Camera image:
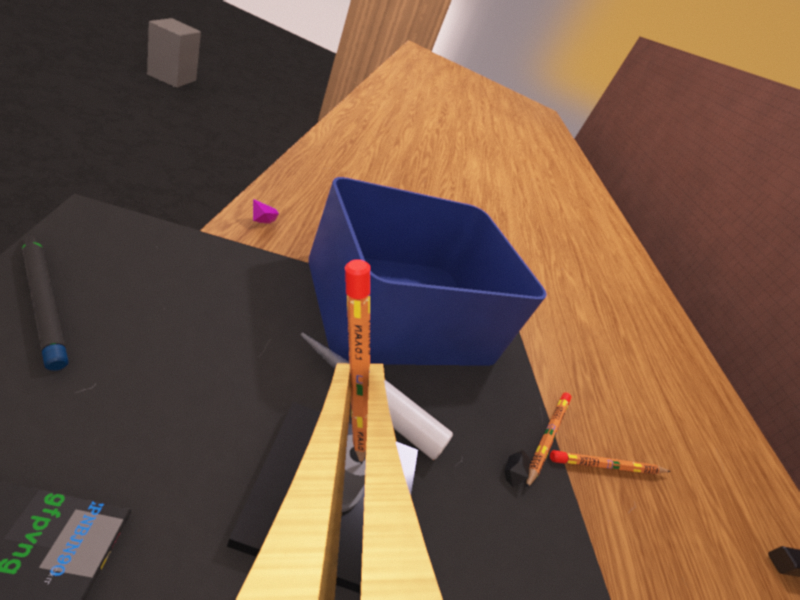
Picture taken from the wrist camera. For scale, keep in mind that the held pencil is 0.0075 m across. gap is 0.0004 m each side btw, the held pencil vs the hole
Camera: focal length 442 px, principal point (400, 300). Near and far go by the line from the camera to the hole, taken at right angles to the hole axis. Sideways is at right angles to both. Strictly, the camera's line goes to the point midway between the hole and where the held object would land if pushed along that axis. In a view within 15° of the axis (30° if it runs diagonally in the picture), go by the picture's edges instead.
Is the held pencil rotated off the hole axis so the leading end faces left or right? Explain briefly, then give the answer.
Leading end at (361, 463)
50 mm back along its center line: (360, 393)
If it were straight, that would be at (402, 398)
The difference has a component of 38.2 px left
At about 2.6 px/mm, that's 38.2 / 2.6 = 14.7 mm
Its rear end leans asin(14.7 / 50) = 17° that way, so its leading end points right
Answer: right

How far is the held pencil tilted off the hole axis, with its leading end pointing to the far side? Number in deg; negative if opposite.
+8

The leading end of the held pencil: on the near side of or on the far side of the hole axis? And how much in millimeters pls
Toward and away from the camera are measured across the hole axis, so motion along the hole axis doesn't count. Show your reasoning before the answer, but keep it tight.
Leading end at (361, 463), hole at (358, 454)
Gap along the axis ≈ 0.3 mm
Pushed straight in, it lands at (361, 463)
Its miss has a component of 6.3 px to the near side
Scale that way ≈ 1.9 px/mm
Offset = 6.3 / 1.9 = 3.3 mm
Answer: near side, 3.3 mm
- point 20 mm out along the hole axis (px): (372, 430)
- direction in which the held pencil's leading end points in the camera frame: [-0.04, 0.77, 0.63]
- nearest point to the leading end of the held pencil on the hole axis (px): (358, 453)
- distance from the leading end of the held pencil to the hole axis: 4.9 mm
